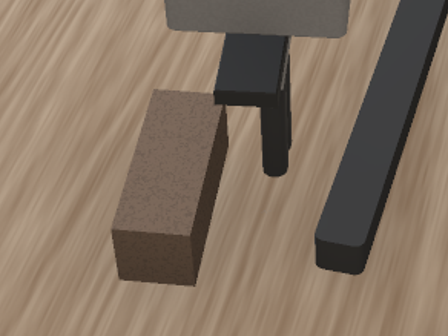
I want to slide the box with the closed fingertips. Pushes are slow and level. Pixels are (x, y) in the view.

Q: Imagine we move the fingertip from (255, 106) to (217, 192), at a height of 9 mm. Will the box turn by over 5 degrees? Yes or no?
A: No
